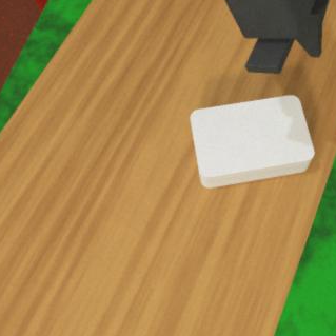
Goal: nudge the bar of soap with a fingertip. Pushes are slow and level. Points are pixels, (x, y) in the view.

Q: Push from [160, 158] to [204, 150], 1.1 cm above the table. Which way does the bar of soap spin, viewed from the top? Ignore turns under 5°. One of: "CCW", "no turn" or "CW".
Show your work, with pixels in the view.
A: In the view, it goes mostly right.
The center of mass is at [250, 141].
The push's line passes through the center of mass.
Pushing right, through the center of mass, slides it with almost no turn.
Answer: no turn
